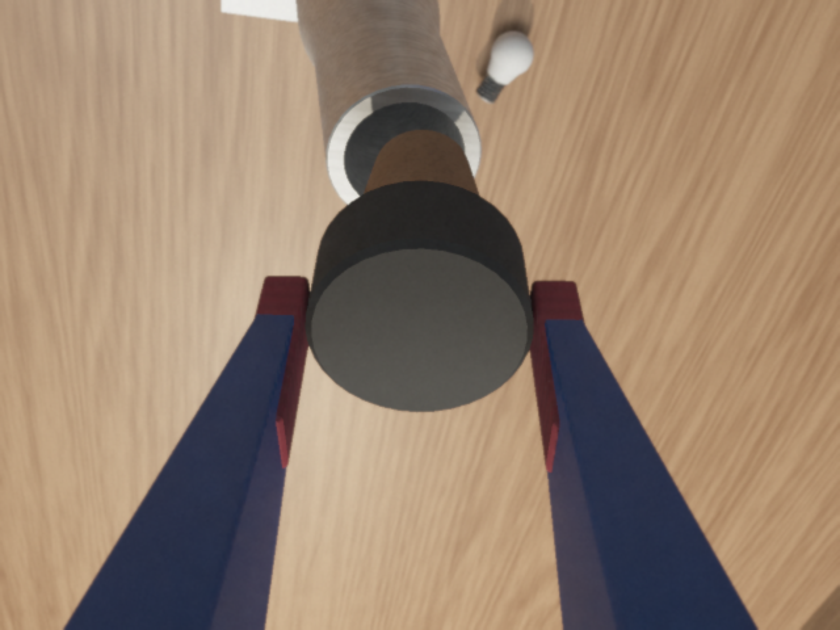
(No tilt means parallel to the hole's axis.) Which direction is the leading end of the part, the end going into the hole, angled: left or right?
right

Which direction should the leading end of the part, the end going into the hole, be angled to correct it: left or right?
left

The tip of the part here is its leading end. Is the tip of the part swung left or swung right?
It's swung right.

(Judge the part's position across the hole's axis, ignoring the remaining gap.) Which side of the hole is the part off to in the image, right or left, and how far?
Right, 2 mm

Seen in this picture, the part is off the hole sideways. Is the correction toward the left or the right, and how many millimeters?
Toward the left, 2 mm

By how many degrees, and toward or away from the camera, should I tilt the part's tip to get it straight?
4 degrees, toward the camera.

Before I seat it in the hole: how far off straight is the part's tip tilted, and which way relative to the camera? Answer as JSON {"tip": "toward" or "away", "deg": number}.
{"tip": "away", "deg": 4}
